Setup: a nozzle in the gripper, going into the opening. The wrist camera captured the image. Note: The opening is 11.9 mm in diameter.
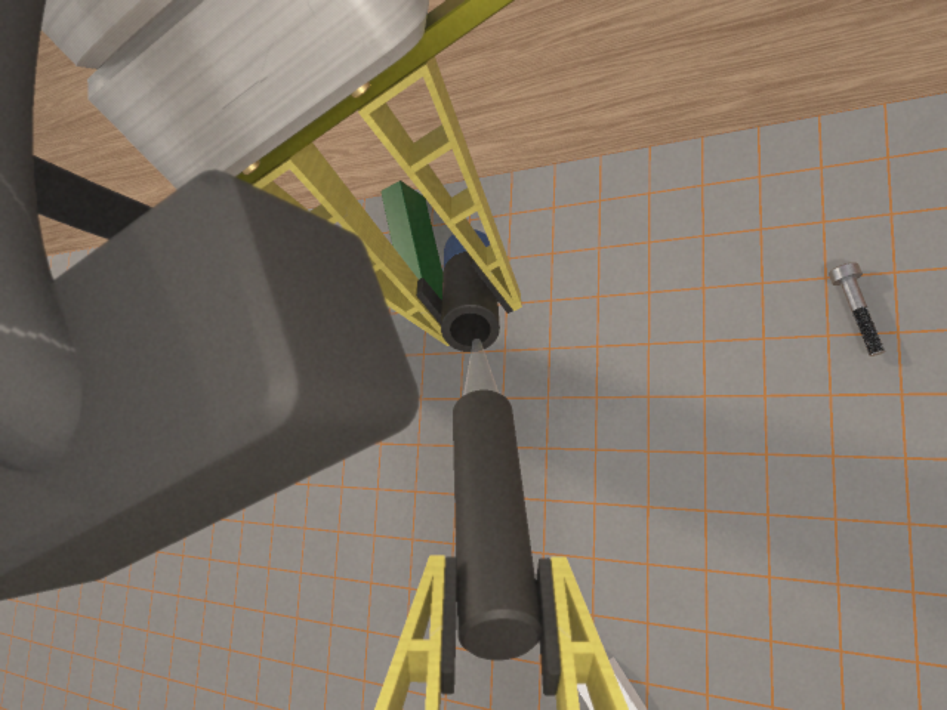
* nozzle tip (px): (476, 341)
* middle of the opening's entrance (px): (470, 329)
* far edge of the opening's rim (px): (470, 345)
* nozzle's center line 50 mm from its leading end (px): (487, 469)
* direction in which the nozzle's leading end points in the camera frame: [-0.04, -0.58, 0.81]
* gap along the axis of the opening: 9.1 mm
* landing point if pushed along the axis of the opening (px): (476, 322)
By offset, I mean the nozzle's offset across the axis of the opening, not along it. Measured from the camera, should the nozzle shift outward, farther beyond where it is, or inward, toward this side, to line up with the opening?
Outward
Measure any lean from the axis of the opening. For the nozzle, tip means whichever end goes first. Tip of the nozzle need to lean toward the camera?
Yes
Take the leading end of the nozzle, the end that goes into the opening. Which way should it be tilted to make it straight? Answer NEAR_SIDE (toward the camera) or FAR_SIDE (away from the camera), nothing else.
NEAR_SIDE
